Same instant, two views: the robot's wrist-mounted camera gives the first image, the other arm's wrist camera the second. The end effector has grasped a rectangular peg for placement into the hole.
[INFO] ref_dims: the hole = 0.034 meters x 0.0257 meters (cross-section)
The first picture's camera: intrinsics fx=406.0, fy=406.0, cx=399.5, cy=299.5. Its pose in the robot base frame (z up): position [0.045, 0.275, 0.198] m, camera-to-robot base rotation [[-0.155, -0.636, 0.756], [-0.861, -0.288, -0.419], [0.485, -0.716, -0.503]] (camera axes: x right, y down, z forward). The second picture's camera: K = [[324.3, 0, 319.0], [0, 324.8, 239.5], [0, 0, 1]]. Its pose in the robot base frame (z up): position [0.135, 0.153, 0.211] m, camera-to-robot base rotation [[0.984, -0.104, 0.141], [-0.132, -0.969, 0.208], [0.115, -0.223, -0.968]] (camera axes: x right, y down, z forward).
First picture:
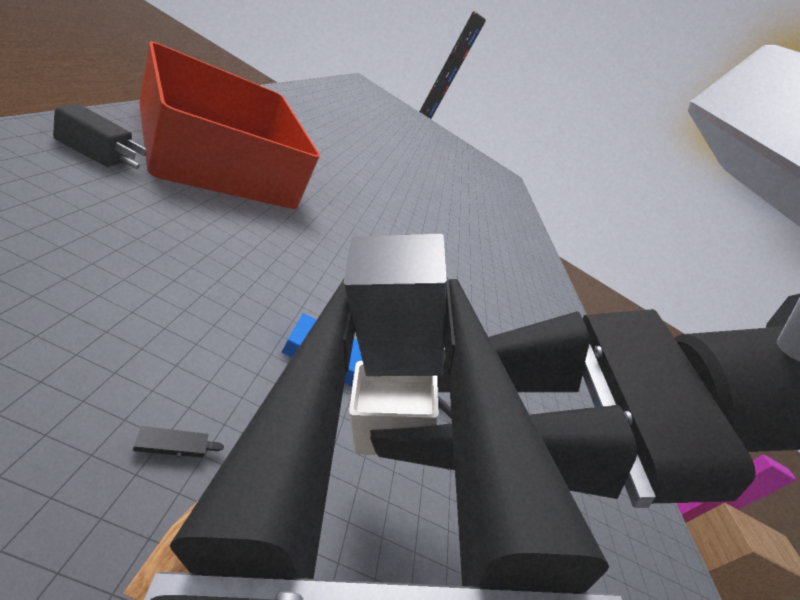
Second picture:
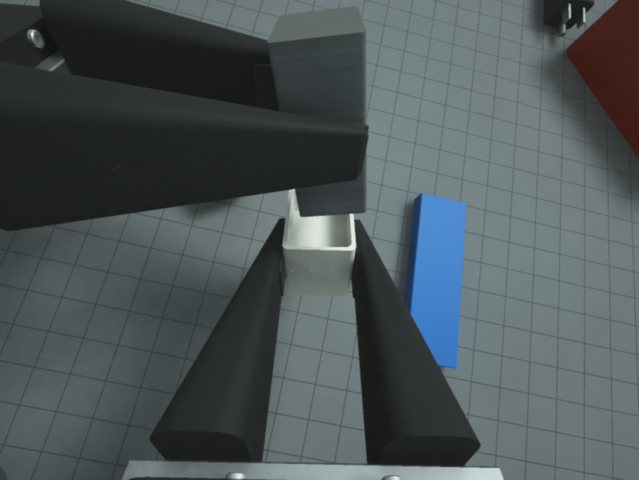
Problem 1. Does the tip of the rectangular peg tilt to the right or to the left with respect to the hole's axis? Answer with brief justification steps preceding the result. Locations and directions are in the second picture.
Tip at [332, 188]
50 mm back along its center line: [318, 33]
If it were straight, that would be at [341, 36]
The difference has a component of 22.9 px to the left
At about 3.81 px/mm, that's 22.9 / 3.81 = 6.0 mm
Its back end leans asin(6.0 / 50) = 7° that way, so its tip points to the right
Answer: right

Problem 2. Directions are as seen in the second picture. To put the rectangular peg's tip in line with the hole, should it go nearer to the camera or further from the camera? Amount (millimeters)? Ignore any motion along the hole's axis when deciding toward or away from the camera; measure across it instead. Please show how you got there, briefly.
The second picture: tip at [332, 188], hole at [319, 216]
The first picture: tip at [404, 352], hole at [395, 387]
Let g be the gap along the axis, d the offset away from the second picture's camera, and s the offset to the right in the second picture
s ≈ 4.6 mm
In the second picture it looks 10.5 mm out along the axis: 0.72 g + 0.7 d - 0.02 s = 10.5
In the first picture it looks 4.0 mm across the axis (right is positive): -1.0 d + 0.06 s = 4.0
Solving: g = 18.3 mm, d = -3.7 mm
Answer: further, 3.7 mm

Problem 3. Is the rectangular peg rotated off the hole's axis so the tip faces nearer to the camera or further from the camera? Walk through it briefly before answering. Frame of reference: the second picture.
Tip at [332, 188]
50 mm back along its center line: [318, 33]
If it were straight, that would be at [341, 36]
The difference has a component of 4.0 px further from the camera
At about 1.25 px/mm, that's 4.0 / 1.25 = 3.2 mm
Its back end leans asin(3.2 / 50) = 4° that way, so its tip points nearer to the camera
Answer: nearer

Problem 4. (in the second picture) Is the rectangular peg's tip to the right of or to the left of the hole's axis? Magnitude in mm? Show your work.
Tip at [332, 188], hole at [319, 216]
Gap along the axis ≈ 18.4 mm
Pushed straight in, it lands at [330, 222]
Its miss has a component of 11.0 px to the right
Scale that way ≈ 2.38 px/mm
Offset = 11.0 / 2.38 = 4.6 mm
Answer: right, 4.6 mm

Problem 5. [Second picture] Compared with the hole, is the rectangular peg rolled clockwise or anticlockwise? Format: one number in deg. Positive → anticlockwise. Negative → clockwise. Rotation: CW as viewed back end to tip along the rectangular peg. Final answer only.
0

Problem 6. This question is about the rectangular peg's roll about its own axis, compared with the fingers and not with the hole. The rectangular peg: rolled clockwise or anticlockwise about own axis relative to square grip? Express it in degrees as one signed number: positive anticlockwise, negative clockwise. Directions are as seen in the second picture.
0
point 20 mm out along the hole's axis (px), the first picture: [395, 357]
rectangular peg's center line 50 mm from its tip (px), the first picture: [396, 264]
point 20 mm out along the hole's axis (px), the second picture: [320, 178]
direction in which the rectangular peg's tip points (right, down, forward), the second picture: [0.10, 0.71, 0.70]
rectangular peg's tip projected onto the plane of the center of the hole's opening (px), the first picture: [404, 379]

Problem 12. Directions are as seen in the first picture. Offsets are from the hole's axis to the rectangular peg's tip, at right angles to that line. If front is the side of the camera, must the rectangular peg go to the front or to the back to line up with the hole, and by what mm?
To the front, 4.4 mm.
